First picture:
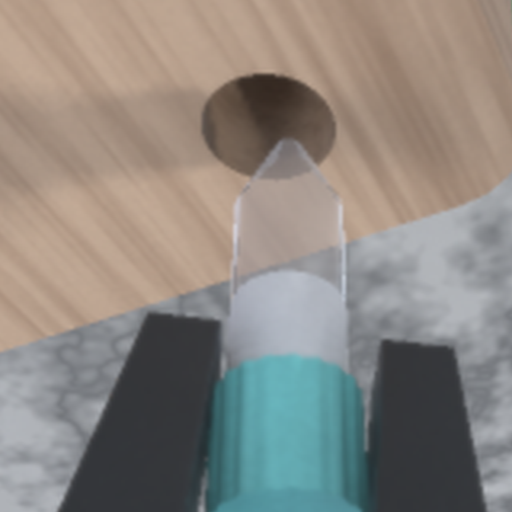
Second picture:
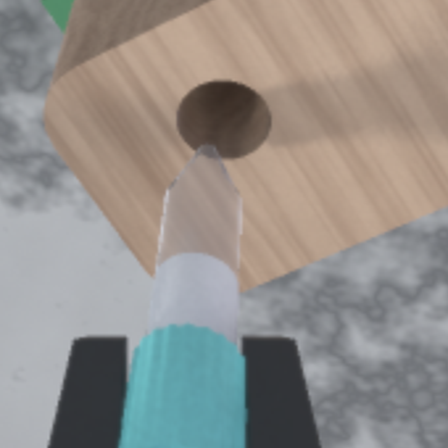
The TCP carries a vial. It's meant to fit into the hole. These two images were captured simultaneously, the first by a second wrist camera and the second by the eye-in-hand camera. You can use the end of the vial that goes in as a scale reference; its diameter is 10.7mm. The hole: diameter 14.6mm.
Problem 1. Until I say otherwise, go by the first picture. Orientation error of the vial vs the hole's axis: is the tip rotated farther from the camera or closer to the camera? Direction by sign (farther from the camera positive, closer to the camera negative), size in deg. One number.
1
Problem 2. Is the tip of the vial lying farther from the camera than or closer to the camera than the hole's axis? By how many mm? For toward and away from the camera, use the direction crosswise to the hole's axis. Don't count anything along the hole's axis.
2 mm closer
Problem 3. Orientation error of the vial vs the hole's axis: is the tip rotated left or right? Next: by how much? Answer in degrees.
2° left
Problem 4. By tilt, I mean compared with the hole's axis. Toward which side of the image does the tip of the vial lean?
Left
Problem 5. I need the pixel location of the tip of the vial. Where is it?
[289, 149]
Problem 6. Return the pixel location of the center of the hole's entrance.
[268, 129]
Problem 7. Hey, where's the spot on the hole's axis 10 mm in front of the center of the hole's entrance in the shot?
[263, 194]
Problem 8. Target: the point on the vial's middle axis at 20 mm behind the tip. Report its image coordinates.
[288, 289]
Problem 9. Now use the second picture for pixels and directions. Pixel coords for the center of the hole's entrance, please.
[223, 120]
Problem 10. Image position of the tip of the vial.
[207, 151]
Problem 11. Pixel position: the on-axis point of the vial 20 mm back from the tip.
[197, 267]
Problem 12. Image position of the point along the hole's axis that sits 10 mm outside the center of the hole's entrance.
[222, 169]
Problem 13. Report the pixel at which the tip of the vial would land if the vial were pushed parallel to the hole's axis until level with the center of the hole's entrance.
[208, 129]
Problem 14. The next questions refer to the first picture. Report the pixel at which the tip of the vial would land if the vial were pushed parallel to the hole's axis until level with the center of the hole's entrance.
[291, 119]
